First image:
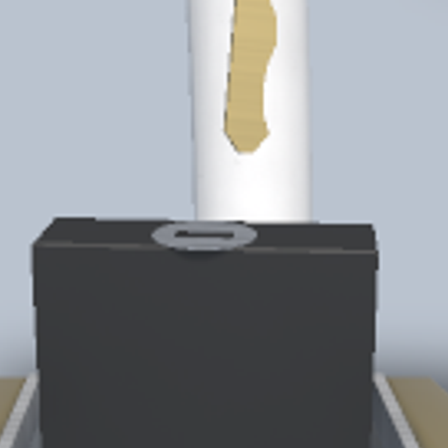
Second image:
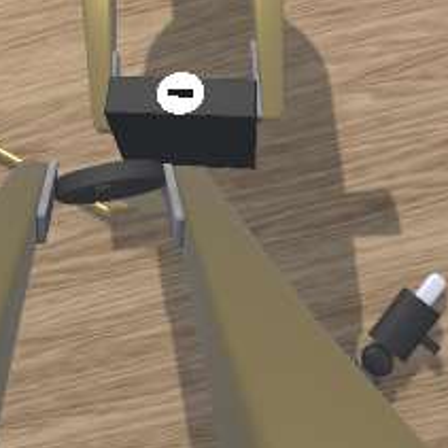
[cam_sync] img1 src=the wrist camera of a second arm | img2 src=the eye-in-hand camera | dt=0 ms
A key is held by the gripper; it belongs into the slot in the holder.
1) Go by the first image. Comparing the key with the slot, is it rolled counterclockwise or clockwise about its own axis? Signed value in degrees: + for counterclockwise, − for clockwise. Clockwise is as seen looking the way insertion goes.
14
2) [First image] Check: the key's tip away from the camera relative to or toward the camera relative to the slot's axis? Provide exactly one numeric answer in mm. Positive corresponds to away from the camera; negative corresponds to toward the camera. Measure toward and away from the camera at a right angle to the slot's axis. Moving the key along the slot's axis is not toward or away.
34.1
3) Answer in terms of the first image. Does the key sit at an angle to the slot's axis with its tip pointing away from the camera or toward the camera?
toward
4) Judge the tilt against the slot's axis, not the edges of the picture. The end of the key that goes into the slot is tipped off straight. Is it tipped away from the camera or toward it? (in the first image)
toward
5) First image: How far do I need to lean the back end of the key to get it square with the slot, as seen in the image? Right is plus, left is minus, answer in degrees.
-5°
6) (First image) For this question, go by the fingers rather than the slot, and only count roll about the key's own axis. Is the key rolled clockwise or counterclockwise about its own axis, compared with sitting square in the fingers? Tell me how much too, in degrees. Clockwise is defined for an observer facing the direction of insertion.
counterclockwise, 11 deg
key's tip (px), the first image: [244, 152]
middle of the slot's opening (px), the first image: [204, 234]
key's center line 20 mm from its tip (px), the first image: [256, 19]
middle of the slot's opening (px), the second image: [180, 93]
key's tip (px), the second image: [157, 207]
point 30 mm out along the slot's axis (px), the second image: [168, 31]
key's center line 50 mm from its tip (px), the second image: [101, 178]
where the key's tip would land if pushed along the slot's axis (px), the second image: [159, 211]
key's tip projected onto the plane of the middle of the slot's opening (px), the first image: [244, 171]
